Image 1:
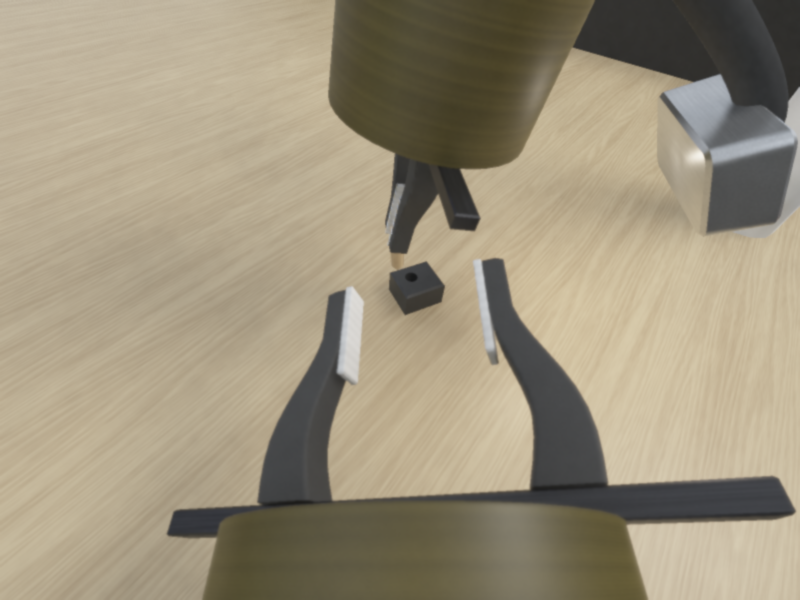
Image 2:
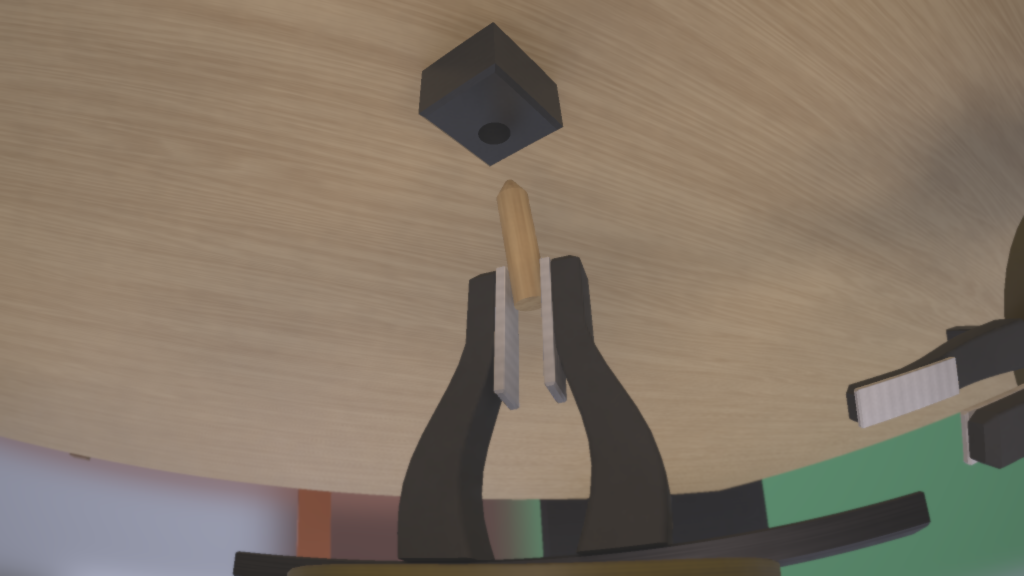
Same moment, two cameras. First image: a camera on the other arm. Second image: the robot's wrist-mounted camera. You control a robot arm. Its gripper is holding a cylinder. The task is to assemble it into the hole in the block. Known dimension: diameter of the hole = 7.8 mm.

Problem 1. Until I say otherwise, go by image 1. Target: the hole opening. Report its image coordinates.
(411, 277)
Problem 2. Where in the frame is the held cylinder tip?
(397, 268)
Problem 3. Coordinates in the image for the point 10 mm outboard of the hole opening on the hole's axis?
(412, 265)
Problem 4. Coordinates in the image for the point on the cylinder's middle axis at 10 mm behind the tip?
(397, 257)
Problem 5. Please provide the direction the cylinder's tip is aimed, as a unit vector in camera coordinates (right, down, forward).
[-0.01, 0.58, 0.81]
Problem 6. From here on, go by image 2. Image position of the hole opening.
(494, 133)
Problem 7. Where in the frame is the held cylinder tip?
(509, 182)
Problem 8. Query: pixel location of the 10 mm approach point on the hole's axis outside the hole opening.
(495, 165)
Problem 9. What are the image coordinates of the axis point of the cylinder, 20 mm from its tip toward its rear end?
(522, 253)
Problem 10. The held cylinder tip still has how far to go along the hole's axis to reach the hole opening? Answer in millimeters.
8.4 mm
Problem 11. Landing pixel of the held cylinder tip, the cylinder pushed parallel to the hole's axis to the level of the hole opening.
(507, 156)
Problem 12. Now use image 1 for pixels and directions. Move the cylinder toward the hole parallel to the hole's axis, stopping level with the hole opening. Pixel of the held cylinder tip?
(396, 278)
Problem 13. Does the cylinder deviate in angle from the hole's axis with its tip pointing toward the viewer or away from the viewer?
Away
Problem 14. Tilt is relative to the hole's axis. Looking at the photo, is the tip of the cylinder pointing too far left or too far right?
It's pointing too far right.
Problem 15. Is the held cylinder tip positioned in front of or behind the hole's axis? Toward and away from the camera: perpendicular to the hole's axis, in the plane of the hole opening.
In front
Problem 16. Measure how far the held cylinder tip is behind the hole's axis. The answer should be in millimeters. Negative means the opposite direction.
-2.1
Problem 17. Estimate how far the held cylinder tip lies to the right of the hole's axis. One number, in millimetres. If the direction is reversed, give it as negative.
-8.7
